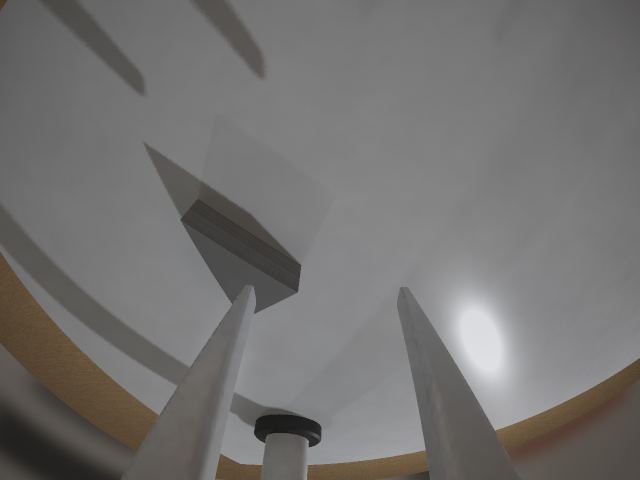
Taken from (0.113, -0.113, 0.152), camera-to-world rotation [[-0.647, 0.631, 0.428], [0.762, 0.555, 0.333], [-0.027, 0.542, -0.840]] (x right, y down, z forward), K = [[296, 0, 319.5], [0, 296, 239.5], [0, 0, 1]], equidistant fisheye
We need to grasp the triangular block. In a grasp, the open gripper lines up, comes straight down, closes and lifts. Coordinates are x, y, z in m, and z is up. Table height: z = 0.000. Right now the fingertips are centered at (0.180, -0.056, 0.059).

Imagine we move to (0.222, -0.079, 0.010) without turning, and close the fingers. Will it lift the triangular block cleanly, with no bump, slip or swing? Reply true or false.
true
